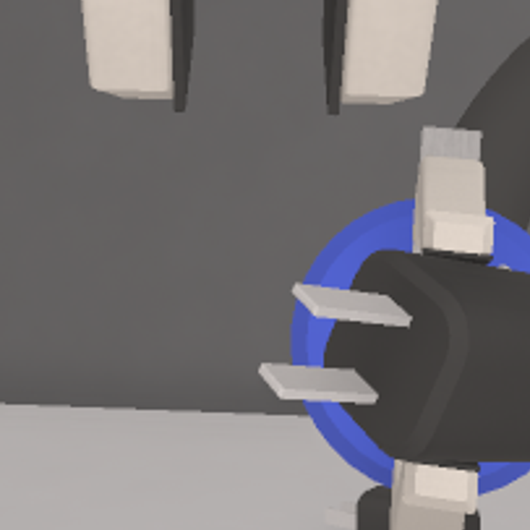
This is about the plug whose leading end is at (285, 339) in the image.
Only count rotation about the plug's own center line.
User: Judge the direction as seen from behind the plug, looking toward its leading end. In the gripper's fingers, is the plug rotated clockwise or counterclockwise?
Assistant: counterclockwise

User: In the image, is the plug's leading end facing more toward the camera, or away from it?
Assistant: toward

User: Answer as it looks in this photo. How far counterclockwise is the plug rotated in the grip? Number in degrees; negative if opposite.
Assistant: -26
